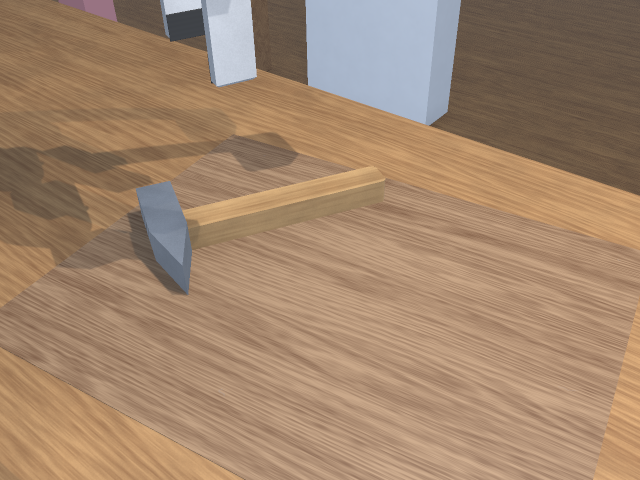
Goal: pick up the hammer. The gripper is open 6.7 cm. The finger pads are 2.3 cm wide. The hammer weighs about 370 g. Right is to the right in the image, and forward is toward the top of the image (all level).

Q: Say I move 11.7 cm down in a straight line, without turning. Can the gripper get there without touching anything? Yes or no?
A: Yes
